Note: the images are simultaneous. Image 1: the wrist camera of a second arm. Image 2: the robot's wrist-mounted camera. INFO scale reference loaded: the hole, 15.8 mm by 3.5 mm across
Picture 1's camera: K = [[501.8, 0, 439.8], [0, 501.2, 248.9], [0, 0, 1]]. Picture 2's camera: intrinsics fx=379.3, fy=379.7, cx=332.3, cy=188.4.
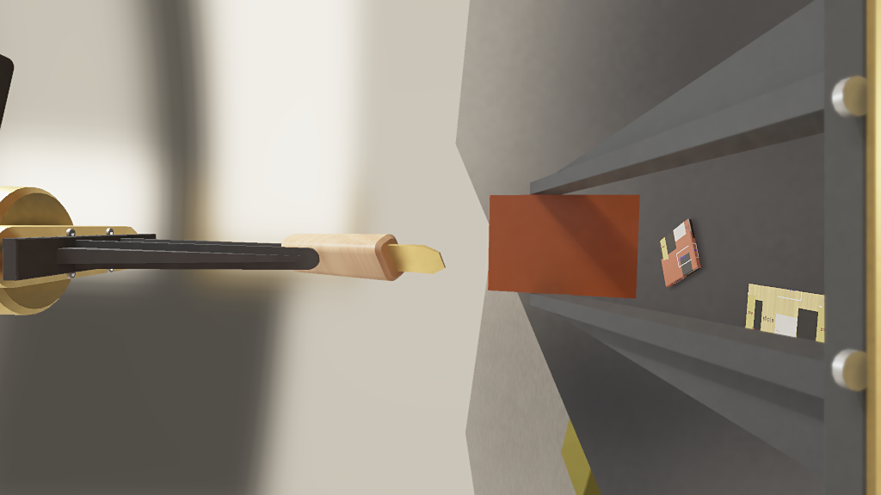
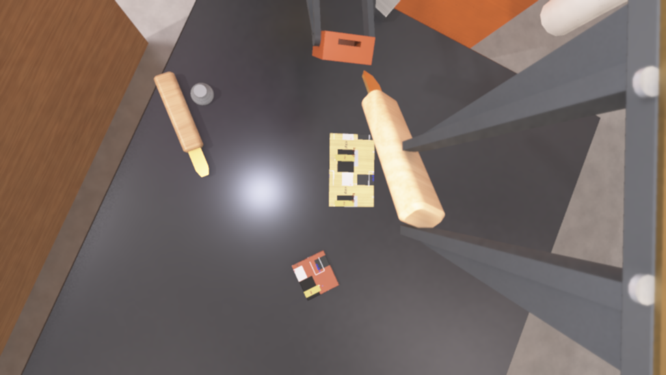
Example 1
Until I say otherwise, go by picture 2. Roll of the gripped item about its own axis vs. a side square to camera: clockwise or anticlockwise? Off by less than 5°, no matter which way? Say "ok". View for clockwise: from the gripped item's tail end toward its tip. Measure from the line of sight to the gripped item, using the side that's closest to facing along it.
anticlockwise

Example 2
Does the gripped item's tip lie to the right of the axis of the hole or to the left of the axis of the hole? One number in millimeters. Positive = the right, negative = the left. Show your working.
Tip at [368, 73], hole at [349, 42]
Gap along the axis ≈ 23.9 mm
Pushed straight in, it lands at [358, 70]
Its miss has a component of 9.7 px to the right
Scale that way ≈ 1.43 px/mm
Offset = 9.7 / 1.43 = 6.8 mm
=> 6.8

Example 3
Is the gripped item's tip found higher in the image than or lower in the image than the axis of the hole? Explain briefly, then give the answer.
Tip at [368, 73], hole at [349, 42]
Gap along the axis ≈ 23.9 mm
Pushed straight in, it lands at [358, 70]
Its miss has a component of 27.5 px toward the bottom of the picture
Scale that way ≈ 1.55 px/mm
Offset = 27.5 / 1.55 = 17.7 mm
=> lower

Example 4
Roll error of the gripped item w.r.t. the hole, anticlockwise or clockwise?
clockwise

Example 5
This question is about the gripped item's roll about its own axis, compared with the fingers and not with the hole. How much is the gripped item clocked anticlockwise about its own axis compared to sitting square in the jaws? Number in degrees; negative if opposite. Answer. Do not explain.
-27

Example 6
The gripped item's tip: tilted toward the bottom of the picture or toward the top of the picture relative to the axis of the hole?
up

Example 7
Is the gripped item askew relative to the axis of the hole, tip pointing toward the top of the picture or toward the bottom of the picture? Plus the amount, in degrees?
26° up
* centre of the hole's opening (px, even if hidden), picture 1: [491, 242]
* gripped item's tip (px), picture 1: [442, 260]
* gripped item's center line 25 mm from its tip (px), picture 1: [401, 258]
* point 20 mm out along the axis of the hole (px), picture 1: [439, 240]
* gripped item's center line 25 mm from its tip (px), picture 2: [376, 96]
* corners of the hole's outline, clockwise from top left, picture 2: [338, 38], [361, 41], [360, 47], [337, 44]
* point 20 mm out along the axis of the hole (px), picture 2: [356, 43]
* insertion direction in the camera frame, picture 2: [-0.19, -0.37, 0.91]
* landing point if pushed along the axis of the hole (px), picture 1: [499, 262]
